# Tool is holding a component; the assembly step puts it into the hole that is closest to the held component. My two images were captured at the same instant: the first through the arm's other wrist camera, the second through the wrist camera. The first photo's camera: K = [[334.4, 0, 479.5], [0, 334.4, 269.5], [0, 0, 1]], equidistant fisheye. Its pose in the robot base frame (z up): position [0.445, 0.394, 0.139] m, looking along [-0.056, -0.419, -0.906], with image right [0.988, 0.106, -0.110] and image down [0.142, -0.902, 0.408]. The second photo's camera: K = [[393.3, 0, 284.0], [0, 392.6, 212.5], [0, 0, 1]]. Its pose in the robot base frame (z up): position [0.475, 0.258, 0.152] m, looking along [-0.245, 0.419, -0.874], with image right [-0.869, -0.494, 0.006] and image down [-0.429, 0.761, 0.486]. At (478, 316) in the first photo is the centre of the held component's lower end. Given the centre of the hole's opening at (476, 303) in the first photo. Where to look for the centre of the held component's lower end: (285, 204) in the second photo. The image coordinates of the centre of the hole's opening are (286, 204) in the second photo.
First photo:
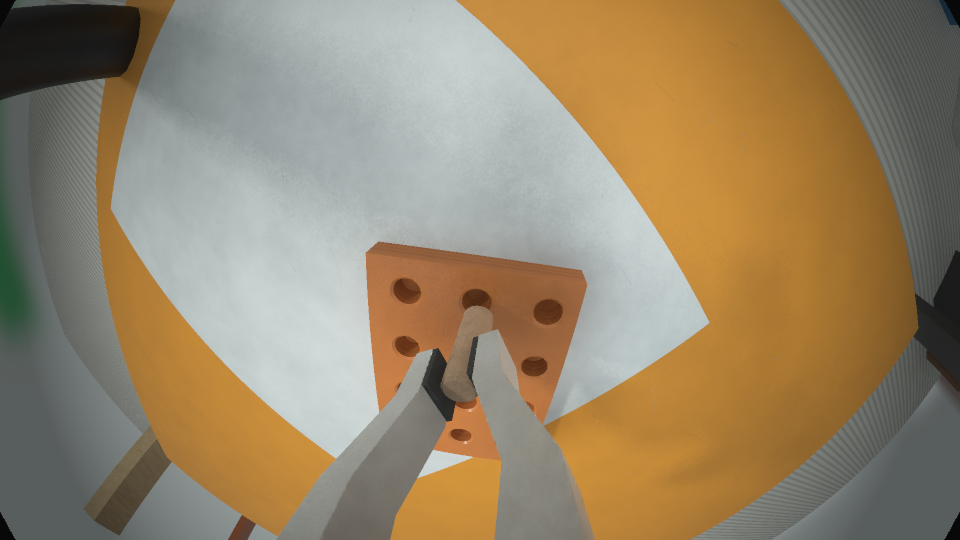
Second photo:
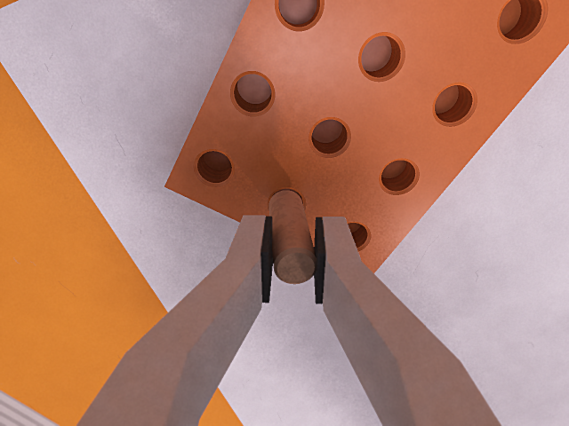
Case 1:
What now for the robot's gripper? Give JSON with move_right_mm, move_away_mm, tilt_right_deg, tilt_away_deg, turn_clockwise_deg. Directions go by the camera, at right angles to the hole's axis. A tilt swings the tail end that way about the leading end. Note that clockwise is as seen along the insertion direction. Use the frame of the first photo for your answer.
{"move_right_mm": -2.3, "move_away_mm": -2.5, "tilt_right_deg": 2, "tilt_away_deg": -4, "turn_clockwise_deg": 0}
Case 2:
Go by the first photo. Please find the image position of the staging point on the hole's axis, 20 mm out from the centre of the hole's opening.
(470, 329)
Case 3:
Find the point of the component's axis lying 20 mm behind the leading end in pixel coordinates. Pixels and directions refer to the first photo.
(470, 347)
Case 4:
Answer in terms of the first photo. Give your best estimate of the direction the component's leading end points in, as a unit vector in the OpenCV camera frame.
[0.15, -0.46, 0.88]
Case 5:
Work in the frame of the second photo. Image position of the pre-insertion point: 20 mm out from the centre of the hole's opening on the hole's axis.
(287, 231)
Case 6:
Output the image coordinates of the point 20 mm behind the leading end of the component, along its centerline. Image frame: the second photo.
(289, 230)
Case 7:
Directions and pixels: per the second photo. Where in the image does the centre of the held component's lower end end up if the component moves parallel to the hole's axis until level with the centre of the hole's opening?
(285, 197)
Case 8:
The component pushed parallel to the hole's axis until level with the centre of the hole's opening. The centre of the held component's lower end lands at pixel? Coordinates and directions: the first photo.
(480, 309)
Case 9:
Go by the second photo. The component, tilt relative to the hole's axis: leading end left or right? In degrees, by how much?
Left, 4 degrees
